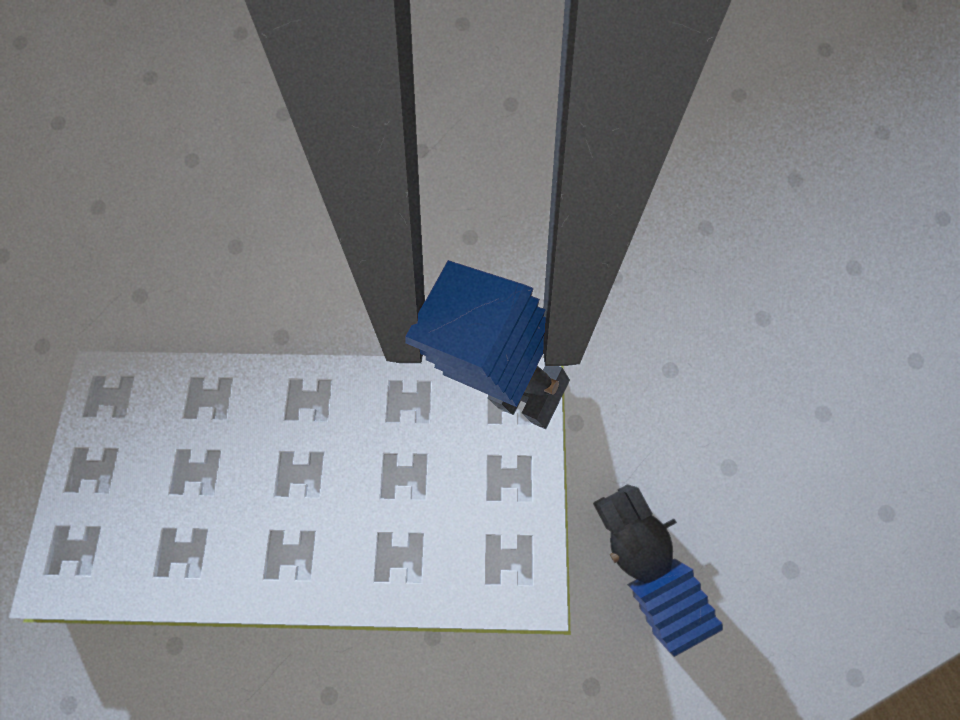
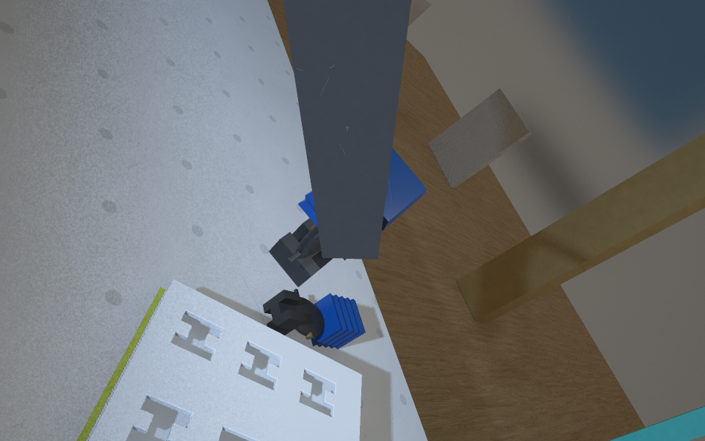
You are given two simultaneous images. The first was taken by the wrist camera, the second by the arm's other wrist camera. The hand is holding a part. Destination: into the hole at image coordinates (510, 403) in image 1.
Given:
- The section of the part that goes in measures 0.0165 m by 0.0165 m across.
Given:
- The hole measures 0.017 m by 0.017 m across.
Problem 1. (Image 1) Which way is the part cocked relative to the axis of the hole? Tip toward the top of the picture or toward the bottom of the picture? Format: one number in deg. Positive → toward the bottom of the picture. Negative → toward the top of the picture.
4

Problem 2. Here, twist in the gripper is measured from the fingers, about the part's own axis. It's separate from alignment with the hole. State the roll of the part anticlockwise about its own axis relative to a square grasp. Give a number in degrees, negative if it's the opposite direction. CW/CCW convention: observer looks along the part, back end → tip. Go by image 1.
-28

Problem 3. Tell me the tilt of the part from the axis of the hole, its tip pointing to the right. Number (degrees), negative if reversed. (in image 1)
19

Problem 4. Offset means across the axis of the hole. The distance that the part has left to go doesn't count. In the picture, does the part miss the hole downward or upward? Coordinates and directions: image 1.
It misses downward in the picture.

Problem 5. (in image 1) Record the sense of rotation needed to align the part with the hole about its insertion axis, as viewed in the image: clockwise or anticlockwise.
anticlockwise

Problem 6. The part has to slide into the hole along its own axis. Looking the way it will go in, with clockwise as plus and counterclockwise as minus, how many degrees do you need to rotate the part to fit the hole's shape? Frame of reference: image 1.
-27°

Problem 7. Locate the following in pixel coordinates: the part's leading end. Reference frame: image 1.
(534, 395)

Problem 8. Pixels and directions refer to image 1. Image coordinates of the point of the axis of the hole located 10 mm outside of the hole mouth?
(511, 396)

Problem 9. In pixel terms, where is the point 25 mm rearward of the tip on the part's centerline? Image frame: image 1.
(509, 366)

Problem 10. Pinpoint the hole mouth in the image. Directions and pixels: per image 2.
(198, 334)

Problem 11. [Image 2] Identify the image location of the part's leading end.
(298, 258)

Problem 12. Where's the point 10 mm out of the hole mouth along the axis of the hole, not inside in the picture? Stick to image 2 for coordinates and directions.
(209, 321)

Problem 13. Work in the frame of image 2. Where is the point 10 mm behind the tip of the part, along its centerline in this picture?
(309, 247)

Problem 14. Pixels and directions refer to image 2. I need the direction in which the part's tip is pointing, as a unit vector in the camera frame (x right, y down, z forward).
[-0.49, 0.44, 0.75]

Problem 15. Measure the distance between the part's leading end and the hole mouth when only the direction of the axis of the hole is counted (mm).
55.2

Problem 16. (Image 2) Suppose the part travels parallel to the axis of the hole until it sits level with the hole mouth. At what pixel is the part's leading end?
(228, 337)

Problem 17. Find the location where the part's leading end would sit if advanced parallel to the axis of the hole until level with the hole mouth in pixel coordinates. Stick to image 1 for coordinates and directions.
(523, 433)
